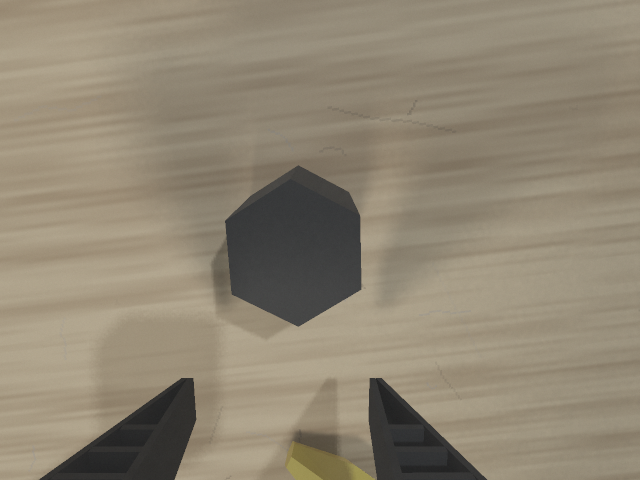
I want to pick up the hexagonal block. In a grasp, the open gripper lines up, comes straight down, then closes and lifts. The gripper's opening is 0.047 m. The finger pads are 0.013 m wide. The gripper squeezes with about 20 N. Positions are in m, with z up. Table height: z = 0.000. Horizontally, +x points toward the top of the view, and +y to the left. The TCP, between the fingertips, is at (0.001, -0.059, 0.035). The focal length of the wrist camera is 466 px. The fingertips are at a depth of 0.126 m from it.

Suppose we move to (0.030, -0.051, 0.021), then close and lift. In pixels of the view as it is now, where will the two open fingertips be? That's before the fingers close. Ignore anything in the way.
(173, 281) and (338, 281)

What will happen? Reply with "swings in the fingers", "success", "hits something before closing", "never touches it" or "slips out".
hits something before closing

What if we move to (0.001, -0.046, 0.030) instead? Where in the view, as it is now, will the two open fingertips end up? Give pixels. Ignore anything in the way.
(150, 391) and (318, 390)

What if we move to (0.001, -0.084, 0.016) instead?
(289, 364) and (441, 364)

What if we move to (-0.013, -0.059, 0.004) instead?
(221, 384) and (358, 384)
